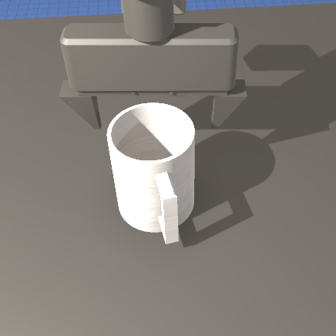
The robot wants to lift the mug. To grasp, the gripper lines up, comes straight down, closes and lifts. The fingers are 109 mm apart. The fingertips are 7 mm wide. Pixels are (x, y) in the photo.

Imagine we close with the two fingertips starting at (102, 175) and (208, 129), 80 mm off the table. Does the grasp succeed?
Yes.
